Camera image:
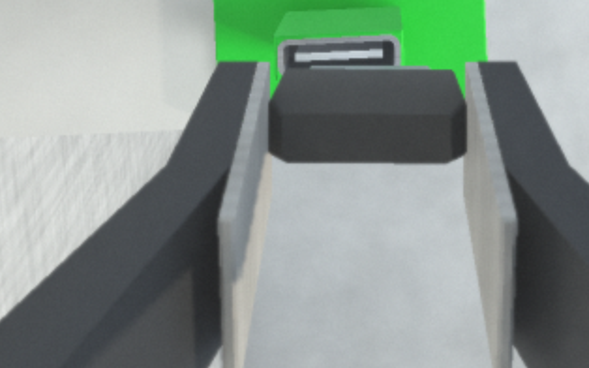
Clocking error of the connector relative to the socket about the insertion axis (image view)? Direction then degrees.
CW 3.0 deg
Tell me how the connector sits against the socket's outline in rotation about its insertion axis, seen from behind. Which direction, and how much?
Clockwise, 3.0 degrees
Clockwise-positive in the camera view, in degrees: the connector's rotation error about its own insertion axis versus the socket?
3.0°
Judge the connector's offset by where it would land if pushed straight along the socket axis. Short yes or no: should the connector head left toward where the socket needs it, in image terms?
Yes
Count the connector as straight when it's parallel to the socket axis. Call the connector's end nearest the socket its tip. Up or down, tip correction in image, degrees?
Up 2.3°
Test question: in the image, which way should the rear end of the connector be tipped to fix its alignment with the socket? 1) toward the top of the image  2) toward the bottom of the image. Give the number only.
2
